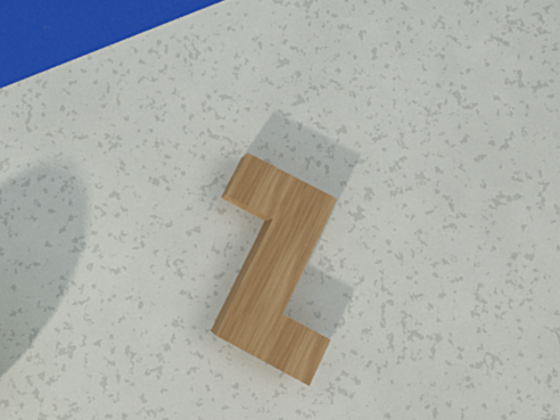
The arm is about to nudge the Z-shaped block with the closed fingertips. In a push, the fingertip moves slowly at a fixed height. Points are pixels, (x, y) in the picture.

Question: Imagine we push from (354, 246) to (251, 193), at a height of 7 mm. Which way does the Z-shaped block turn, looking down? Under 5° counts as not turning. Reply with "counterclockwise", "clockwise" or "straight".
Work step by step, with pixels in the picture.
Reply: In the picture, it goes mostly left.
The center of mass is at (273, 265).
The push's line passes above the center of mass.
Pushing left, above the center of mass, turns it counterclockwise.
Answer: counterclockwise
